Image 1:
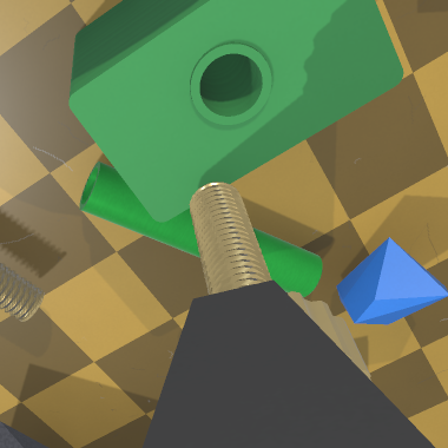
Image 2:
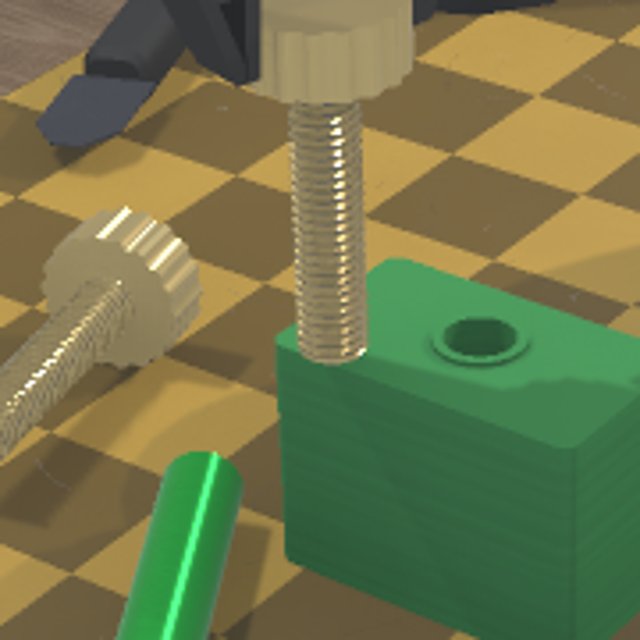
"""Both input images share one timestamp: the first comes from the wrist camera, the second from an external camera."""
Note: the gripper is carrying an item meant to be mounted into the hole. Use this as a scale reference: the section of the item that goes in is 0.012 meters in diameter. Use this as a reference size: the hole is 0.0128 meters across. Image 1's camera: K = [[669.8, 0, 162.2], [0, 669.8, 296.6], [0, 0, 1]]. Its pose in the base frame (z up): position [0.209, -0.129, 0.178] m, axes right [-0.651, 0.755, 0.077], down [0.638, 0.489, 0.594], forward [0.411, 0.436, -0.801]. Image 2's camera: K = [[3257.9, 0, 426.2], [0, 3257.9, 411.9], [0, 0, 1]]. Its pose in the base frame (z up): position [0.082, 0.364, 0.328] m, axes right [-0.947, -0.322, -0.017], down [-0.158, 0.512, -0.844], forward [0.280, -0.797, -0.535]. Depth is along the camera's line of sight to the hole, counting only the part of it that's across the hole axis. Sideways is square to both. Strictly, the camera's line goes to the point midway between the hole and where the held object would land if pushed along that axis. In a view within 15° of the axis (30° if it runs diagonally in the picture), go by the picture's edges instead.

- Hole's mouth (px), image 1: (231, 85)
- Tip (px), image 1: (215, 204)
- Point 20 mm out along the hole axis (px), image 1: (249, 124)
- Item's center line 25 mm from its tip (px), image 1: (234, 268)
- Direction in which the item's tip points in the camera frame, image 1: [-0.08, -0.59, 0.80]
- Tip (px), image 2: (333, 347)
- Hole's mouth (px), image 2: (480, 336)
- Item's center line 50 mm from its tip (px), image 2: (322, 75)
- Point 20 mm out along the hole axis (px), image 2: (479, 232)
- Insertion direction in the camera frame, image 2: [0.02, 0.84, 0.54]
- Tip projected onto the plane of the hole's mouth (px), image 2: (333, 361)
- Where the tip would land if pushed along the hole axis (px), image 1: (213, 198)

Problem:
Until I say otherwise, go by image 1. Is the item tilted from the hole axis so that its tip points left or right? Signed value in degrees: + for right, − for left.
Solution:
0

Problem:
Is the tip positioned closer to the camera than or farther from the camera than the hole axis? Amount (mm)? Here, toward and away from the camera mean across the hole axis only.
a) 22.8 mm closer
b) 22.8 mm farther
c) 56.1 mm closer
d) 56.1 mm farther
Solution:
b

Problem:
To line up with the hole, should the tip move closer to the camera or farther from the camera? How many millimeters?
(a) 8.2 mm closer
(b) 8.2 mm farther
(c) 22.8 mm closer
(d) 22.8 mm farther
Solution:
c

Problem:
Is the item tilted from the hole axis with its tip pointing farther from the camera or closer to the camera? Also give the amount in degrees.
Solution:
0°

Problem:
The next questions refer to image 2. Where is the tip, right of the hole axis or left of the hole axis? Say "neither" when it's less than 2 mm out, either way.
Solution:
Left

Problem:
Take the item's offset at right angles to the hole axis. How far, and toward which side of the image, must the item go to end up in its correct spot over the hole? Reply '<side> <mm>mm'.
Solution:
right 24.5mm
